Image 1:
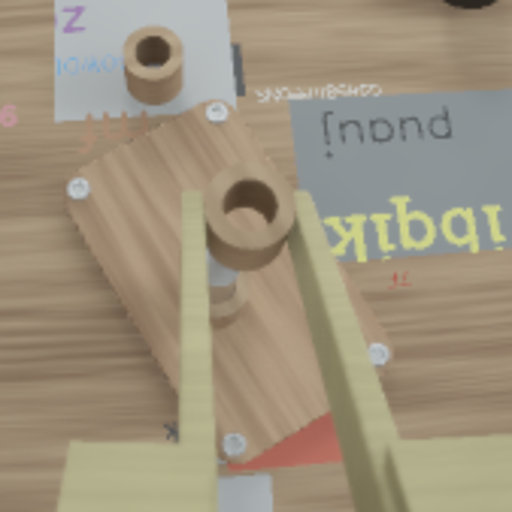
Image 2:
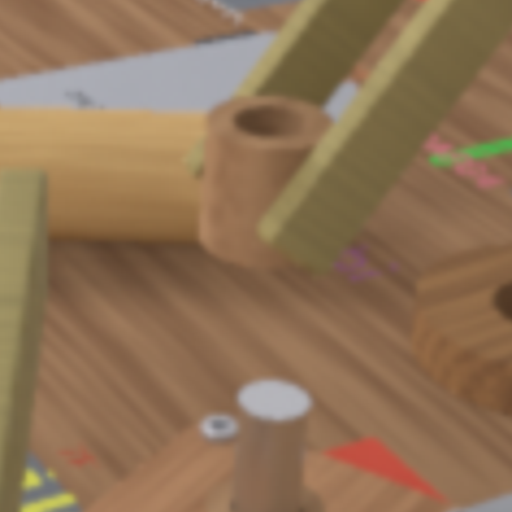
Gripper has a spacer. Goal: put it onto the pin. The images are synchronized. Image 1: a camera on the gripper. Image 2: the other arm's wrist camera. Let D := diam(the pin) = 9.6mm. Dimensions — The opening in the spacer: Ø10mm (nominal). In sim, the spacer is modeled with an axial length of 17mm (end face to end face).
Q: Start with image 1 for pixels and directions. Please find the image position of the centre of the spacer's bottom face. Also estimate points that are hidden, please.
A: [244, 231]
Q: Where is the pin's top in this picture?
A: [218, 265]
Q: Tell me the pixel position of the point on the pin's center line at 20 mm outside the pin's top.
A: [222, 241]
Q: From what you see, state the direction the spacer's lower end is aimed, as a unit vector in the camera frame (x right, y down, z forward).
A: [-0.01, 0.34, 0.94]
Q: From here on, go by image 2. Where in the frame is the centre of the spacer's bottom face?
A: [262, 240]
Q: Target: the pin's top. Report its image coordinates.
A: [274, 399]
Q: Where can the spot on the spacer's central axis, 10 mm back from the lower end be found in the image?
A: [267, 171]
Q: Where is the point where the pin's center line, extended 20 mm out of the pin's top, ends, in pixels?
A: [284, 268]
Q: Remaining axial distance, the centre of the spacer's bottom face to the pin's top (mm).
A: 22.3 mm
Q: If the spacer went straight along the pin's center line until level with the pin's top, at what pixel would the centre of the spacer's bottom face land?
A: [251, 386]
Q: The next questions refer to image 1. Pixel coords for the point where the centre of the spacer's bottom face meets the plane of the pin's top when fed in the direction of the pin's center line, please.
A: [237, 259]
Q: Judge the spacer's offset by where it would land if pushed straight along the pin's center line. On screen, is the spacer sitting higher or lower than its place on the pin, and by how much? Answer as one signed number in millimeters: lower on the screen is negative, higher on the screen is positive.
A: +1.3 mm
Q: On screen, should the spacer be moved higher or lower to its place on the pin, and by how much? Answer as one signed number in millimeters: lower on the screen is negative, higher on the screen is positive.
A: -1.3 mm
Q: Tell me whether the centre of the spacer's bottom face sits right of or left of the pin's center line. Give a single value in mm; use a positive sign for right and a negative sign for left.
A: 4.2
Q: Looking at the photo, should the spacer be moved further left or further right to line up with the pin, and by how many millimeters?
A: Further left, 4.2 mm
